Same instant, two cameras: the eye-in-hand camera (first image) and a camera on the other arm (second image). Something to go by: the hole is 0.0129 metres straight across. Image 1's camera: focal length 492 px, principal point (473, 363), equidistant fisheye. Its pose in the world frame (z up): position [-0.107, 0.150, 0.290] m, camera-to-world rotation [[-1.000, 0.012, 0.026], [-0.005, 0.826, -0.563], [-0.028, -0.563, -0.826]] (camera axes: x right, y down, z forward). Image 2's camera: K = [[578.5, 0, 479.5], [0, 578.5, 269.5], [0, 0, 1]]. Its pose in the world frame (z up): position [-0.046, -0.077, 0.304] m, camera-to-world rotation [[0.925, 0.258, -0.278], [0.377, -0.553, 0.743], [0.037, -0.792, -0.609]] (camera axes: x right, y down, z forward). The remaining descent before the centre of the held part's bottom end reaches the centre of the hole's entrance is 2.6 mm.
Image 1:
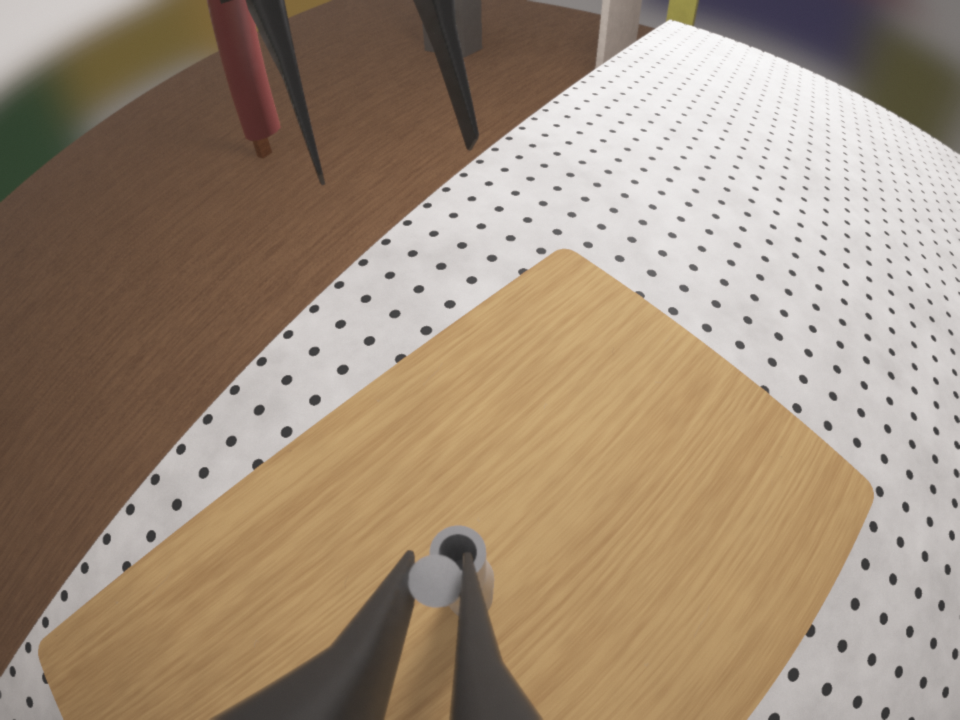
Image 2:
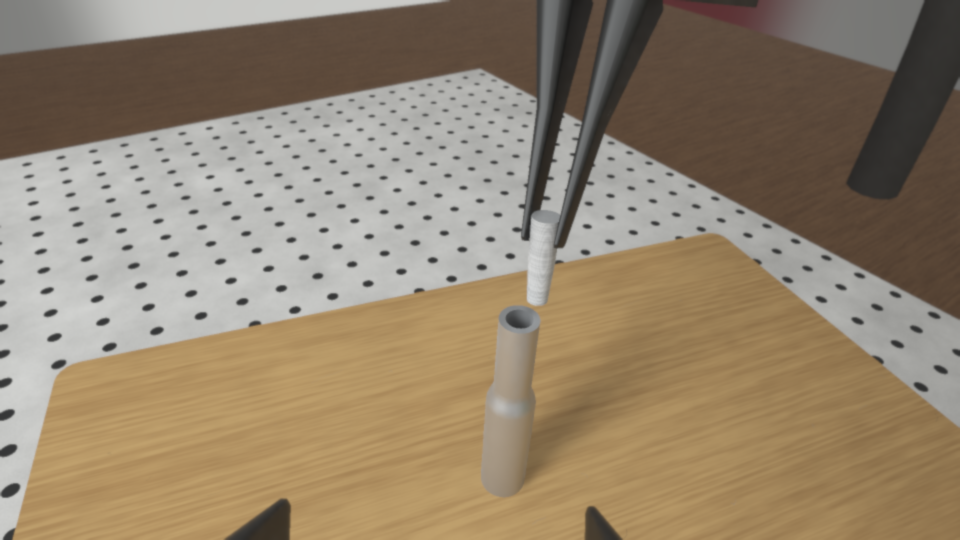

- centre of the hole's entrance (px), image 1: (457, 552)
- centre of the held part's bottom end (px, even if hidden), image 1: (444, 589)
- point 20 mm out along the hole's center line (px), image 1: (454, 538)
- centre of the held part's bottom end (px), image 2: (537, 299)
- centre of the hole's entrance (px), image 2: (519, 319)
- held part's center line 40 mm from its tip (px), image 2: (545, 223)
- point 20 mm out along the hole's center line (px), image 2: (523, 284)
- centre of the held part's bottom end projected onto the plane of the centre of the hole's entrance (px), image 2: (536, 303)
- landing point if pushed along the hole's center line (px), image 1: (445, 590)
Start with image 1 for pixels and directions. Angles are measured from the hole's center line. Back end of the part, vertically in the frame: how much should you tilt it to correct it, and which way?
5°, up
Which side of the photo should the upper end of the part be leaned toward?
The left.
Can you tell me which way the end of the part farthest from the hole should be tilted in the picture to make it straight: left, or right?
Left
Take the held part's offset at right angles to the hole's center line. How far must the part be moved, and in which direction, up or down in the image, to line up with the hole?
13.3 mm up
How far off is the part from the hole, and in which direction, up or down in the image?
13.3 mm down
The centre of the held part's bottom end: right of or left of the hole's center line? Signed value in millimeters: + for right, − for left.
-4.0
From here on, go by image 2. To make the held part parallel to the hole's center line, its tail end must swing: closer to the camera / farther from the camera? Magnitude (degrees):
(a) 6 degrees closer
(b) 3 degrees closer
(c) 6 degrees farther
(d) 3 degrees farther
a
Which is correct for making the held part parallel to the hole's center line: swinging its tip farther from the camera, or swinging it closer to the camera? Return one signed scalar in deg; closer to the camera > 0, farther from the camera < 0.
-6
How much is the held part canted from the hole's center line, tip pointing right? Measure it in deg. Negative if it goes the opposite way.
1
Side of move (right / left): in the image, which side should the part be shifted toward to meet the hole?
Left
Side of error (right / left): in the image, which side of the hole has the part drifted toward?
Right
